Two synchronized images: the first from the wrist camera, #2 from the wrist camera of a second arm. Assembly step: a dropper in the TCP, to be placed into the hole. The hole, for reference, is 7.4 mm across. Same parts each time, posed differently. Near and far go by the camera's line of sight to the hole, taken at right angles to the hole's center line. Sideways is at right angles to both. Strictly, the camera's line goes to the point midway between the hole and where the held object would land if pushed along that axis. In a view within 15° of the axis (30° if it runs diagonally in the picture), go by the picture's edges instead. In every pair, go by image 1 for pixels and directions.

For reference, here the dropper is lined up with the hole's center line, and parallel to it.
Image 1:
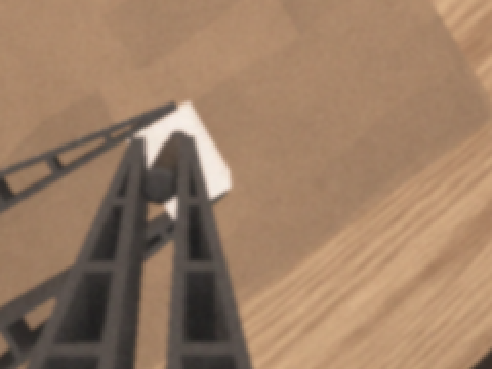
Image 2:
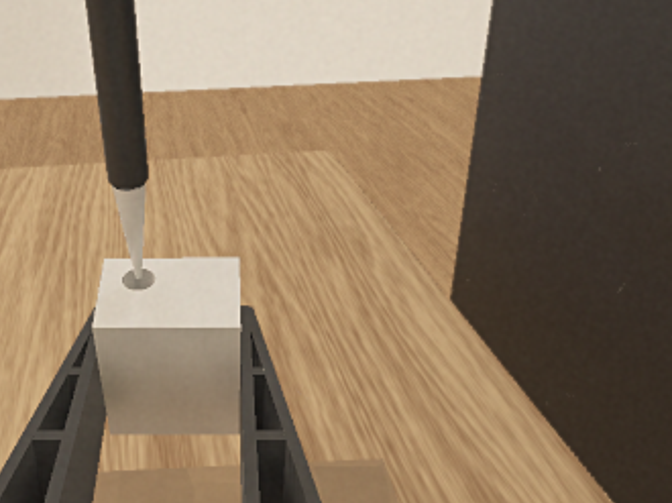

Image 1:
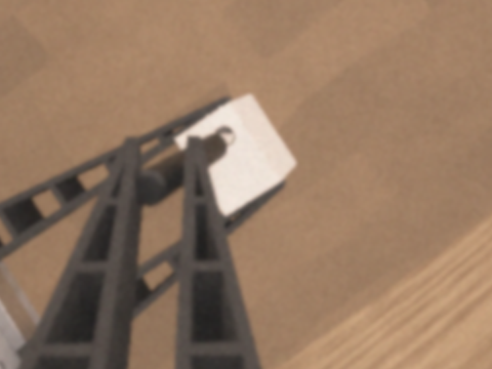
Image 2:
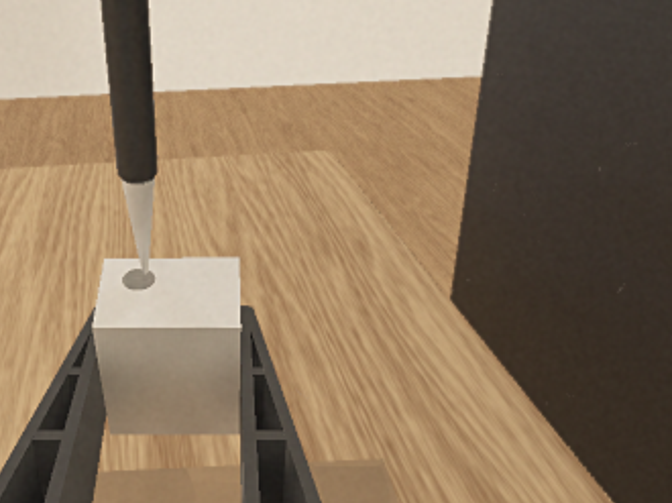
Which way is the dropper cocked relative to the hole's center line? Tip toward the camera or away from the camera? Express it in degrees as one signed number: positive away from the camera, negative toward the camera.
1

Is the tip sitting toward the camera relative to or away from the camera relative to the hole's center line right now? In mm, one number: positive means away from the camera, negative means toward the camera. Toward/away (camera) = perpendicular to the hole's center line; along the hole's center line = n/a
-2.5
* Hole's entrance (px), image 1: (224, 136)

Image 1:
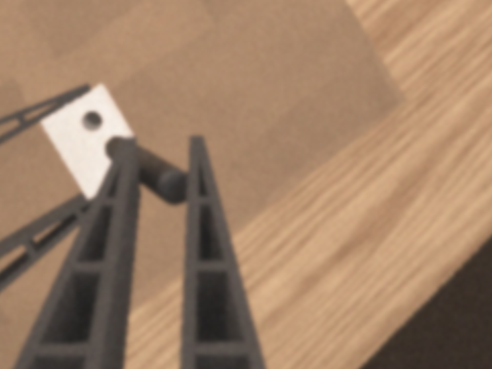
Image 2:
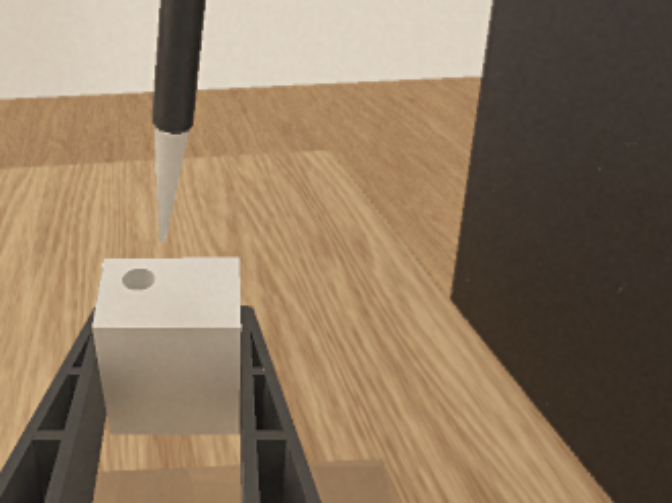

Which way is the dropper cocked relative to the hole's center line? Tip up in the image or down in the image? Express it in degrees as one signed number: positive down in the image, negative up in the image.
-1

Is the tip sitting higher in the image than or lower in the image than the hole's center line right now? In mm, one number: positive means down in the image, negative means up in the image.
4.6

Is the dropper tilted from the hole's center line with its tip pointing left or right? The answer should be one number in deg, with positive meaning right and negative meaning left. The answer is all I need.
-13
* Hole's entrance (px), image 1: (92, 121)
